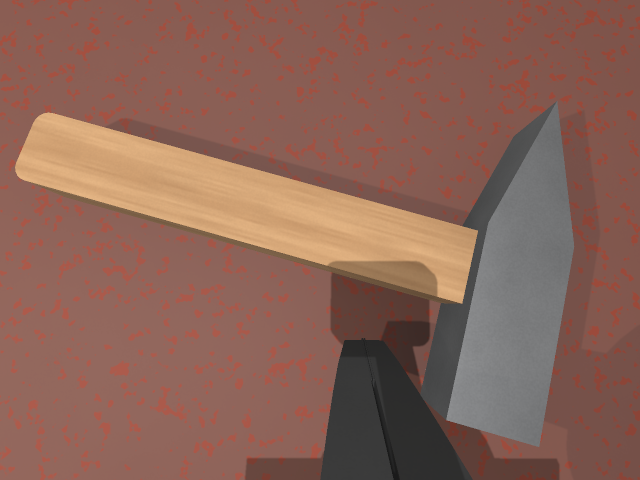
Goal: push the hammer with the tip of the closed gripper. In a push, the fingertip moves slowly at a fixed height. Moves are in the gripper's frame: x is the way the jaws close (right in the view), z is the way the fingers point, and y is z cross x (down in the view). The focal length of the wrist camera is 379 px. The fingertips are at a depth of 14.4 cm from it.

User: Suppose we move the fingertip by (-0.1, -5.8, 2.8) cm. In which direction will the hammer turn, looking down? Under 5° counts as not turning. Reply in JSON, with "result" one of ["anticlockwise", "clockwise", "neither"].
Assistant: {"result": "clockwise"}

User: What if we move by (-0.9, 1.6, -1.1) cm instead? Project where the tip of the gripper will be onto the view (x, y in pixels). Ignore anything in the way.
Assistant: (339, 411)

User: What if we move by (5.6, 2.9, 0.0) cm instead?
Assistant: (497, 418)

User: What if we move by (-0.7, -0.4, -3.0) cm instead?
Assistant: (350, 402)

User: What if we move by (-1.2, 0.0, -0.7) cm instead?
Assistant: (330, 367)

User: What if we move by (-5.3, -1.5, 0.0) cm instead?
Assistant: (220, 318)
